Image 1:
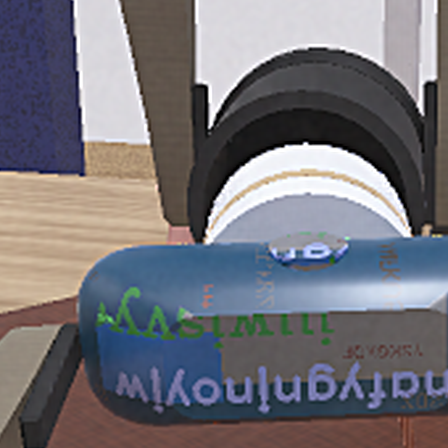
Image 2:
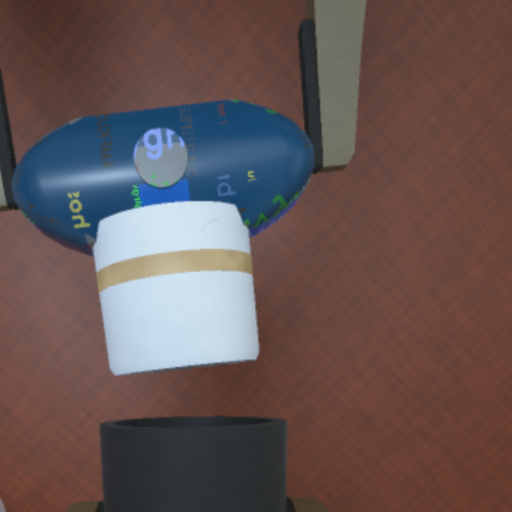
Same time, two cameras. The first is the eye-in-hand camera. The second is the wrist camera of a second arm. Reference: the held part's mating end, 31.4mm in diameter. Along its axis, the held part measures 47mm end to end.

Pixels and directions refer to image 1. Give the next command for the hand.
Swing the held part's back end 5° left, pivoting on its leading end. Shift the held part 1.8 mm left and 1.1 mm to the near side. Then slide it straight in.
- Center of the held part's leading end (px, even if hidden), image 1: [308, 240]
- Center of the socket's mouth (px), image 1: [305, 210]
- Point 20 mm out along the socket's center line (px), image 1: [293, 249]
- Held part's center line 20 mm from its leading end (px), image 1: [309, 285]
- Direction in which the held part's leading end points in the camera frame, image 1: [-0.04, -0.40, 0.92]
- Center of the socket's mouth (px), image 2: [193, 421]
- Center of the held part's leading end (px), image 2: [185, 367]
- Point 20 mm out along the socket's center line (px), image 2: [191, 323]
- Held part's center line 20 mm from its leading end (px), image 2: [174, 267]
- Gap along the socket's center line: 11.2 mm
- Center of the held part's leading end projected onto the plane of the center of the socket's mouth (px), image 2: [186, 421]
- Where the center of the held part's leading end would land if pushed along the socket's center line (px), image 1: [314, 219]
